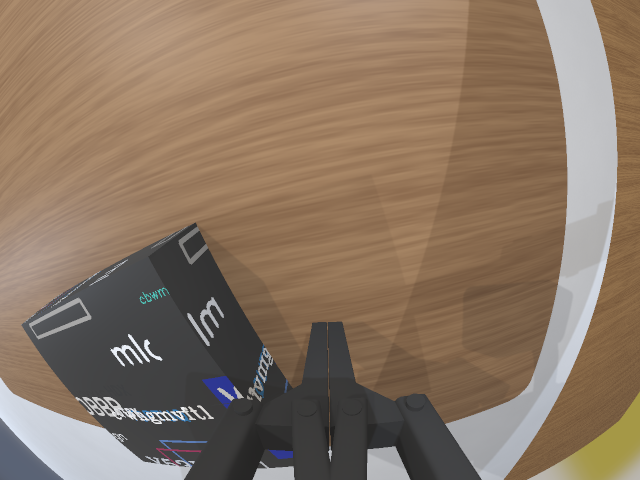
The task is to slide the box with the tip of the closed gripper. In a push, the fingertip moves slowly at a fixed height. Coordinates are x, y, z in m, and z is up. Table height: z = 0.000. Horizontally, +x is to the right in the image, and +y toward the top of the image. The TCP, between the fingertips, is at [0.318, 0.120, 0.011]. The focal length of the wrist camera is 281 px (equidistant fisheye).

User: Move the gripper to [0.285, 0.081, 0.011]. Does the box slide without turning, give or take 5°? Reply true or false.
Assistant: false
